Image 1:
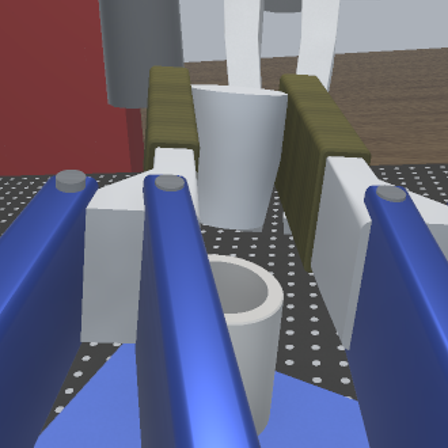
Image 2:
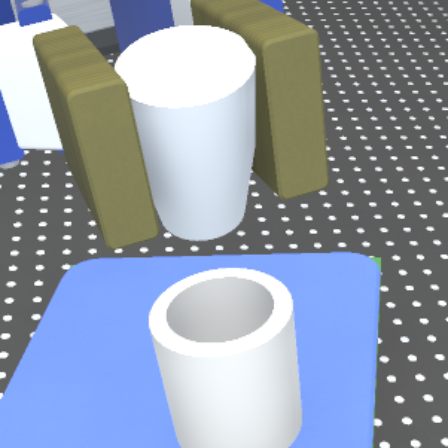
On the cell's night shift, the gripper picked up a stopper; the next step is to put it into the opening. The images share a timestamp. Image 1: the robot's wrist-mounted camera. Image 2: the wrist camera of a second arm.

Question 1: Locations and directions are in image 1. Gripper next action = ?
Tilt the stopper's rear end 11.2° toward the camera, pivoting on its leading end. Shift the stopper 5 mm away from the camera. Then guide it straight in.
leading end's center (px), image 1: x=228, y=219
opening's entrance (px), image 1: x=222, y=285
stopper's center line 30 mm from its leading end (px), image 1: x=238, y=91
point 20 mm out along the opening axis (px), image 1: x=229, y=210
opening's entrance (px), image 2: x=219, y=308
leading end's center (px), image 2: x=202, y=211
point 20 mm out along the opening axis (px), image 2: x=205, y=224
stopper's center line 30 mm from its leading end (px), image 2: x=184, y=67
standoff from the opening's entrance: 20 mm
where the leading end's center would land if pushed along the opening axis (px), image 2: x=216, y=295
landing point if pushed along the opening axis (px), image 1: x=220, y=296
